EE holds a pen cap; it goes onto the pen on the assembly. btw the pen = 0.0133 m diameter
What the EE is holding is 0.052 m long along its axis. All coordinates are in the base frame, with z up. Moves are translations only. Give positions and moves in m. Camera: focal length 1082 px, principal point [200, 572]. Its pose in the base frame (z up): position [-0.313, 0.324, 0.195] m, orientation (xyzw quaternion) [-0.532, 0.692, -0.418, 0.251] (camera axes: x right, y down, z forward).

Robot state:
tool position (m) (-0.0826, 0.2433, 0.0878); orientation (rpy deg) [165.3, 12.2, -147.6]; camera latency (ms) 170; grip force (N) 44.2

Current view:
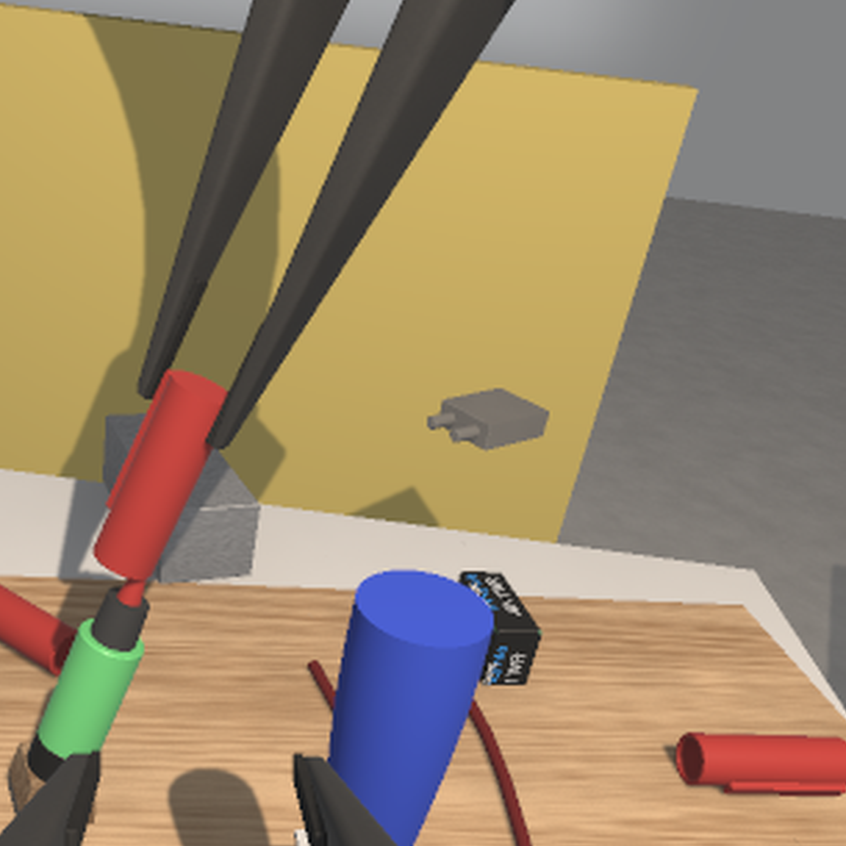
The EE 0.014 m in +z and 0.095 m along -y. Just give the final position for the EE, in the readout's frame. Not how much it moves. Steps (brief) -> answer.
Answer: Now at (-0.0826, 0.2433, 0.0878)
Move by (0.0000, -0.0950, 0.0140)
x: -0.0826 + 0.0000 = -0.0826
y: 0.2433 - 0.0950 = 0.1483
z: 0.0878 + 0.0140 = 0.1018
=> (-0.0826, 0.1483, 0.1018)
